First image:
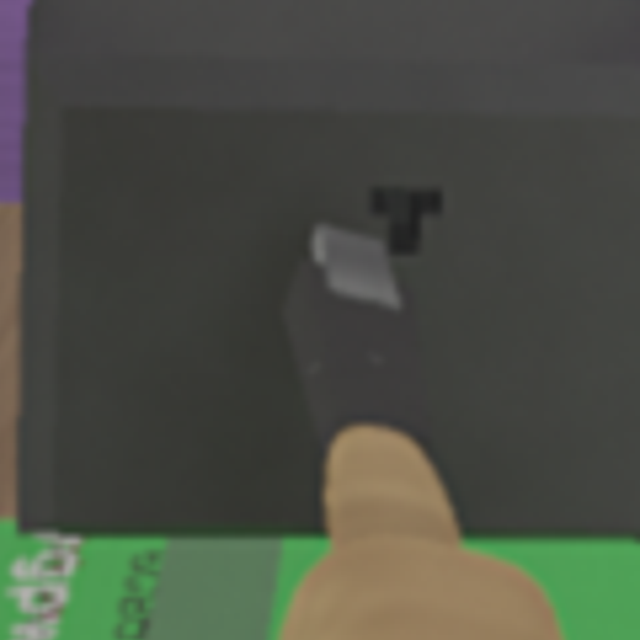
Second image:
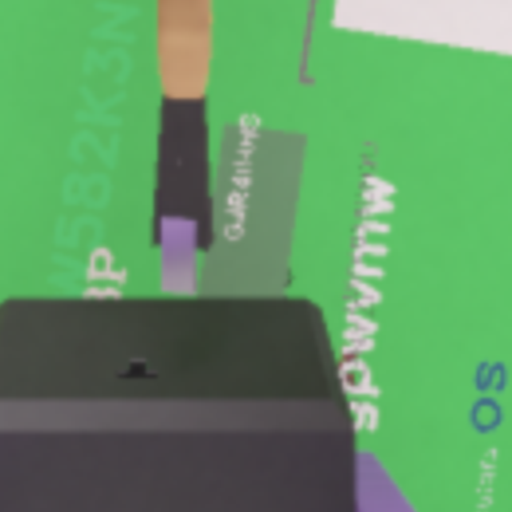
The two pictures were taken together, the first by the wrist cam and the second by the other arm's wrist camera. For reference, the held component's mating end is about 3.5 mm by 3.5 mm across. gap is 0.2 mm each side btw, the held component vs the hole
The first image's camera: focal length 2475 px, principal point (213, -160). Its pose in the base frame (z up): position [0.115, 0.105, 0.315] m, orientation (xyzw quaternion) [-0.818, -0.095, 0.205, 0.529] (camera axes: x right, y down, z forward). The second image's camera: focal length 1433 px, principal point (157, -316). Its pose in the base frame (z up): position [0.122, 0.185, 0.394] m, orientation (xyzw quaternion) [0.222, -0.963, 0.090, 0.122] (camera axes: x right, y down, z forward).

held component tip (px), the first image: (340, 262)
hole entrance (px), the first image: (405, 223)
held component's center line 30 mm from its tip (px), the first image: (404, 585)
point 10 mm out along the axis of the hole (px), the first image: (428, 303)
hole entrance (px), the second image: (137, 369)
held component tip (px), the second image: (182, 287)
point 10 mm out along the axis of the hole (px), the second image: (137, 271)
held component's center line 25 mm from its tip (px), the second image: (184, 41)
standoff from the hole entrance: 9.1 mm
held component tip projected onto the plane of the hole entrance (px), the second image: (182, 377)
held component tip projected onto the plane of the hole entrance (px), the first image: (325, 191)

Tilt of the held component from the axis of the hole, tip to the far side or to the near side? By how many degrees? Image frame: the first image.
0°

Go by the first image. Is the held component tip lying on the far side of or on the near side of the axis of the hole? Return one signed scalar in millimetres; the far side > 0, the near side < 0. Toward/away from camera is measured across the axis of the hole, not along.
-3.0

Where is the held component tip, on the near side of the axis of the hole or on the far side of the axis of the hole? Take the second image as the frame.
near side

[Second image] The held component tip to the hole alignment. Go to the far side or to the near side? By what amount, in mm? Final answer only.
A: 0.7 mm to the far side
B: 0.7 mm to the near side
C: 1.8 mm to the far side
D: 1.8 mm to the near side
C
